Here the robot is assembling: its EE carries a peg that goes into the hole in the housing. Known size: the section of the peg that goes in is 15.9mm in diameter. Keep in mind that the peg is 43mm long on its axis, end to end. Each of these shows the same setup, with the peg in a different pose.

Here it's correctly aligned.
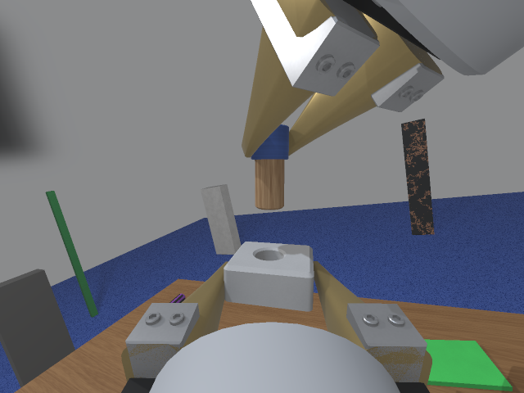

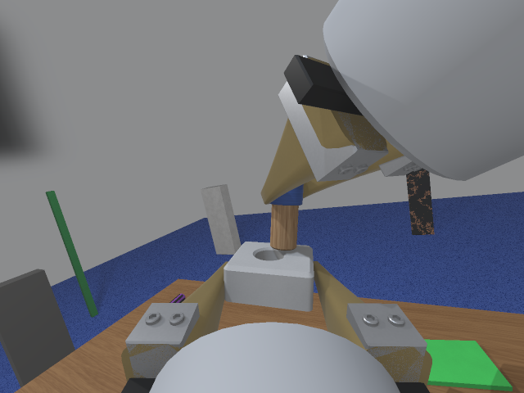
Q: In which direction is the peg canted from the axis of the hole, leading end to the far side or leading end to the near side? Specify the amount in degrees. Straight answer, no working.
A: Near side, 5.7 deg
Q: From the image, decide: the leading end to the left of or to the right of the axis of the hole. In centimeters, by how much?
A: Right, 0.80 cm
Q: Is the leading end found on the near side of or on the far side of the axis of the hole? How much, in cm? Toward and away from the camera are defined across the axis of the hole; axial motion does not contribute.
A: Far side, 0.70 cm
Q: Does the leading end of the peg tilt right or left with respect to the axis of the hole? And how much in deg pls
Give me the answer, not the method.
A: Left, 2.0 deg
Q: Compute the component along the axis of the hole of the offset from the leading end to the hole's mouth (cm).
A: 0.13 cm

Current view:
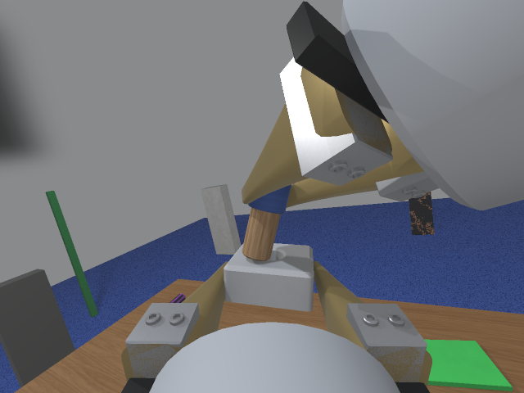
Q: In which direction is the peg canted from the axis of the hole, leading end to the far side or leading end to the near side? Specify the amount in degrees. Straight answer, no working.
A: Near side, 3.9 deg
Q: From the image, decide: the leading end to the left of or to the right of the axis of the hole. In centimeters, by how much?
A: Left, 0.76 cm
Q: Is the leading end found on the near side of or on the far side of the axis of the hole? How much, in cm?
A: Near side, 0.70 cm
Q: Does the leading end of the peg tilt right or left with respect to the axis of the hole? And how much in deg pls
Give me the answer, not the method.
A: Left, 12.6 deg
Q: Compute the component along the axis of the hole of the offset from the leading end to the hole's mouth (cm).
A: 0.18 cm

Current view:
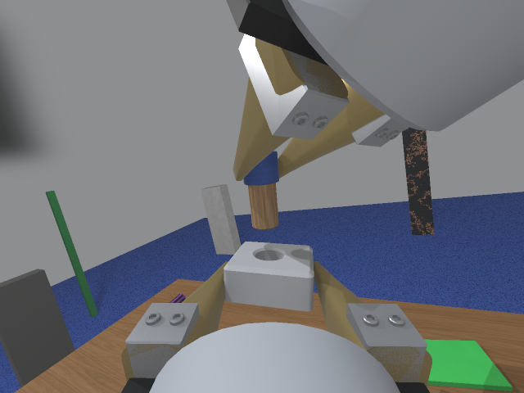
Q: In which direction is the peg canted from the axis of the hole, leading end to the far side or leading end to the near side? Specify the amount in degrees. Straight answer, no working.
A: Far side, 3.7 deg
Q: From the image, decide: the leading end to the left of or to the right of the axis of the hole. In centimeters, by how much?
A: Left, 0.22 cm
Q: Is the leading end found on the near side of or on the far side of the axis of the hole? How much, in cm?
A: Far side, 0.70 cm
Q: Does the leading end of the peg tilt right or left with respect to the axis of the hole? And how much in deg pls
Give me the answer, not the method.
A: Right, 5.0 deg
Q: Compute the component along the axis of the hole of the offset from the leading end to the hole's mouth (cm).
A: 1.44 cm

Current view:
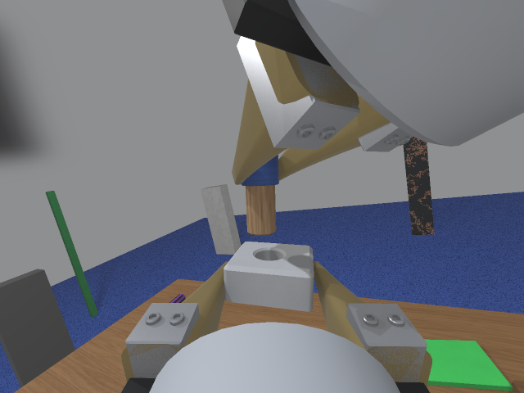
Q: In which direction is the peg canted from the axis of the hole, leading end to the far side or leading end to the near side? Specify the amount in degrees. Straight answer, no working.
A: Near side, 2.7 deg
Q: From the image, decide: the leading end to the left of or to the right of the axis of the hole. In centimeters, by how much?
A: Left, 0.43 cm
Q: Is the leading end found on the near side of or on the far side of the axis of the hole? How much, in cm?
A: Near side, 0.31 cm
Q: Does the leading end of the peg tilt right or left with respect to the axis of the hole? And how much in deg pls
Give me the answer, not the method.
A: Right, 1.7 deg
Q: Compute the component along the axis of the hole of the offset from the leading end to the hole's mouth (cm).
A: 1.37 cm

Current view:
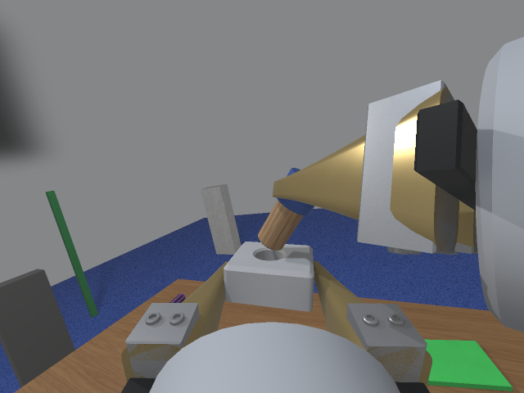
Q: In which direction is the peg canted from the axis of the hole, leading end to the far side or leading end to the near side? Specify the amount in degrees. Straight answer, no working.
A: Far side, 13.1 deg
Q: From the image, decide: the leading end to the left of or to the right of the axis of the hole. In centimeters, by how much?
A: Right, 0.01 cm
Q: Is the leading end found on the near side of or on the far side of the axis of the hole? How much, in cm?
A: Far side, 0.01 cm
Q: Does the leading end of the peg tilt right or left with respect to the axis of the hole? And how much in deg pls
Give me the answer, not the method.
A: Left, 27.3 deg
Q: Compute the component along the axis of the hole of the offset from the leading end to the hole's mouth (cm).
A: 0.70 cm

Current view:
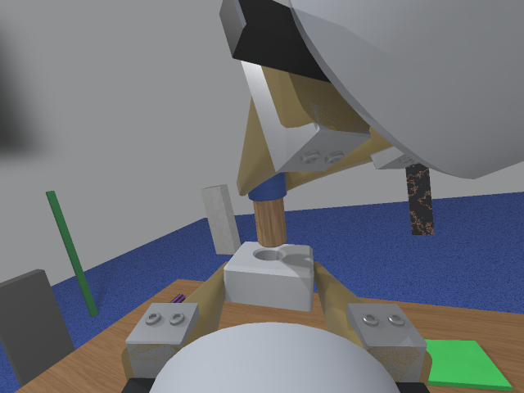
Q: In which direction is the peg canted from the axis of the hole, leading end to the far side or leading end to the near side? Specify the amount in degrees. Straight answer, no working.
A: Far side, 5.3 deg
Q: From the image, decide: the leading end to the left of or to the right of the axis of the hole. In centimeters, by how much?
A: Right, 0.18 cm
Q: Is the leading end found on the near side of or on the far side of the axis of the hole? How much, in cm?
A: Near side, 0.34 cm
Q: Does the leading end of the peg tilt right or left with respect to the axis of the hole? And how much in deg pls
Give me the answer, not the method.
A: Right, 6.0 deg
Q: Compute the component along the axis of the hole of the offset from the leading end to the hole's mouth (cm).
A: 0.83 cm

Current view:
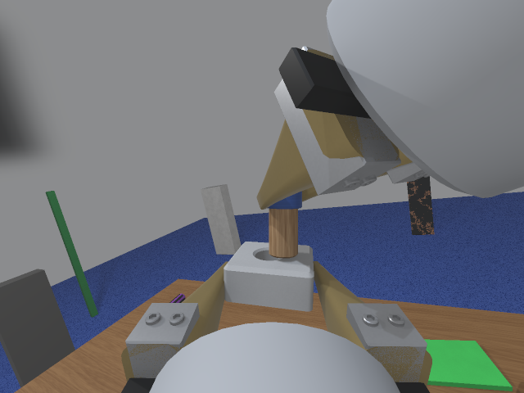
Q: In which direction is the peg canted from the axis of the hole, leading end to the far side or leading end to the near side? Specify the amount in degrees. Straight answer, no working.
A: Near side, 7.5 deg
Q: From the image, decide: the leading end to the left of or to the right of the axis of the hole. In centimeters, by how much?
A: Right, 0.78 cm
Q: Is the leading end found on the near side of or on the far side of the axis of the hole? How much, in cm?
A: Near side, 0.37 cm
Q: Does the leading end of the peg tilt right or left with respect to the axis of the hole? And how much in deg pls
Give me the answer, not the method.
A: Right, 0.4 deg
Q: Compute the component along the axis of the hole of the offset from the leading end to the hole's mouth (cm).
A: 0.11 cm
